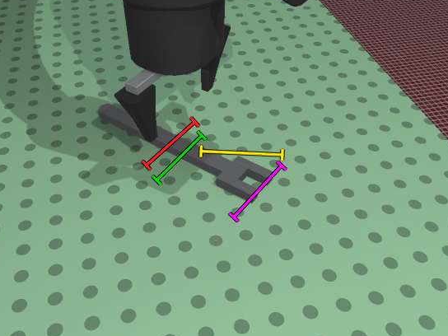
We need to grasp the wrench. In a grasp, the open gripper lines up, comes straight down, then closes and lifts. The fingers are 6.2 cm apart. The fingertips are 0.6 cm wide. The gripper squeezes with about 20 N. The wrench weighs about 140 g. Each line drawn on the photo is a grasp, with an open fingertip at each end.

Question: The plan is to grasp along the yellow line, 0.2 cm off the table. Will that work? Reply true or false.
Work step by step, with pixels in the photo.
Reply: Open fingertips: (201, 151) and (282, 154)
Way in: a finger hits the wrench at (199, 148).
Answer: false
